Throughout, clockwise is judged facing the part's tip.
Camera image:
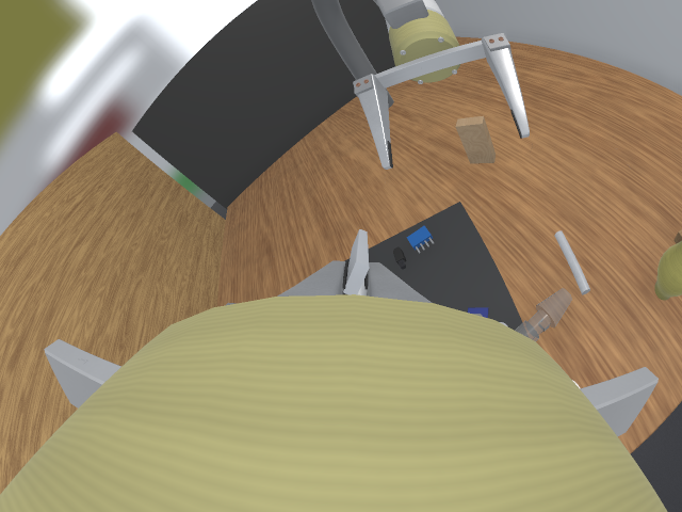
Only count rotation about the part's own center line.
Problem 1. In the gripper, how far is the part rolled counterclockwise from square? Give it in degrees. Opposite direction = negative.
19.9
